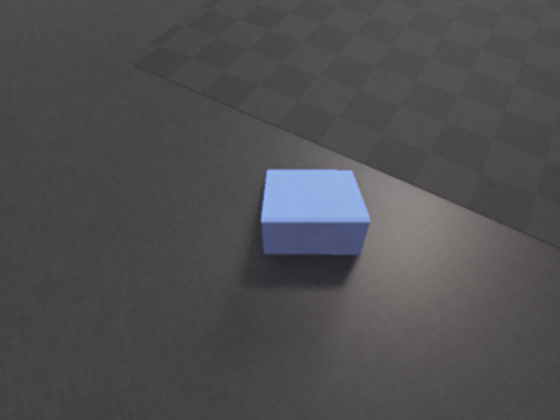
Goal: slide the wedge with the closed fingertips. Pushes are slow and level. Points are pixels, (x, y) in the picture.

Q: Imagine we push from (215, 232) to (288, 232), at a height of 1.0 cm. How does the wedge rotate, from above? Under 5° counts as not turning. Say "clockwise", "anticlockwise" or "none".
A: anticlockwise

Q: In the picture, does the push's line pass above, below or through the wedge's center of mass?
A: Below it
